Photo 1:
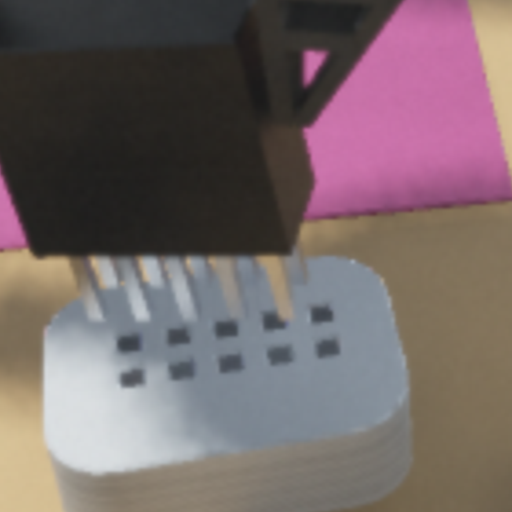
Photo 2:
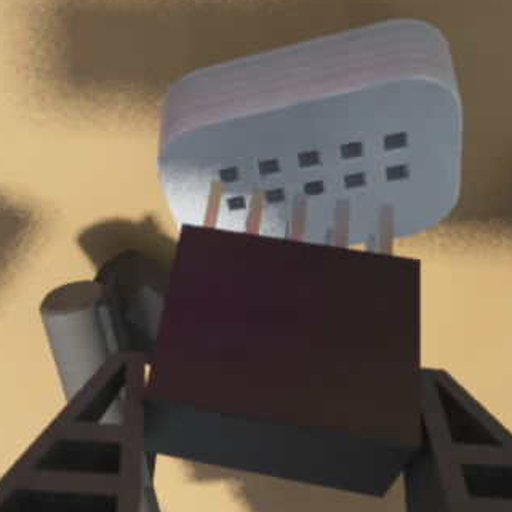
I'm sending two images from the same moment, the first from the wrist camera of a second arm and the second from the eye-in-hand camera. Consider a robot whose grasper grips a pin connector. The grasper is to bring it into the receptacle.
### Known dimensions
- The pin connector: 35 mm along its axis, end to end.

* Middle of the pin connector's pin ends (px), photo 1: (199, 298)
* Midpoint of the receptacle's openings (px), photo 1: (227, 344)
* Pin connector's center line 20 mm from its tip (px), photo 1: (151, 141)
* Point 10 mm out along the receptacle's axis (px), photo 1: (216, 272)
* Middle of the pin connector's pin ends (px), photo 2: (295, 212)
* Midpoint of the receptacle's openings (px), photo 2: (311, 175)
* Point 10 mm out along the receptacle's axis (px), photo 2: (315, 233)
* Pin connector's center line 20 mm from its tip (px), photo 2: (280, 338)
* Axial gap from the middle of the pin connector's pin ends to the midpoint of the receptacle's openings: 6 mm
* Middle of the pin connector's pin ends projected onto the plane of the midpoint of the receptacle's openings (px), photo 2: (293, 176)
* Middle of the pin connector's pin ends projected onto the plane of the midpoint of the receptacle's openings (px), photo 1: (207, 343)

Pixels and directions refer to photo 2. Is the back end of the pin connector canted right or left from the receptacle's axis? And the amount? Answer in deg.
7 degrees left

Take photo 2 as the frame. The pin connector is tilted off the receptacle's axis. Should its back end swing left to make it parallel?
No

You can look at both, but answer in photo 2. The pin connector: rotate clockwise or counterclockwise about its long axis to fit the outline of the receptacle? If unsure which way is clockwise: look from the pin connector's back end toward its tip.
Counterclockwise

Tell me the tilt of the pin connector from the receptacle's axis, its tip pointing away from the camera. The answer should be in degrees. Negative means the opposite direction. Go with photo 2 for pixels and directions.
+2

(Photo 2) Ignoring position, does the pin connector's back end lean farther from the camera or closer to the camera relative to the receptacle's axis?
Closer

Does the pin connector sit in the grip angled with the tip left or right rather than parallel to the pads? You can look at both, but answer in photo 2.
Right

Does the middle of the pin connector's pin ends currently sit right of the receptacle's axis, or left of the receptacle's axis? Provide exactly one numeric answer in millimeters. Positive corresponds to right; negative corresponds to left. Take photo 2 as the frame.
-2

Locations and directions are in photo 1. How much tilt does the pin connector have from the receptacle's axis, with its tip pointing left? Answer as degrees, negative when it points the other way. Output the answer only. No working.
-6

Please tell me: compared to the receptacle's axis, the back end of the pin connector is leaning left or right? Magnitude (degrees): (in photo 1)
6 degrees left

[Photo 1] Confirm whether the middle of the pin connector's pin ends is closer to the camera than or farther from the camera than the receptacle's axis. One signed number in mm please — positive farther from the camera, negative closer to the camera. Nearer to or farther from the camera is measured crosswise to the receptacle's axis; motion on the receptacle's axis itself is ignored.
+1

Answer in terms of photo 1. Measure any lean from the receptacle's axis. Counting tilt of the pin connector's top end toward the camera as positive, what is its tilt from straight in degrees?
-3°

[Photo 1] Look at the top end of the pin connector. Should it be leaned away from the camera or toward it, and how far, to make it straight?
Toward the camera, 3 degrees
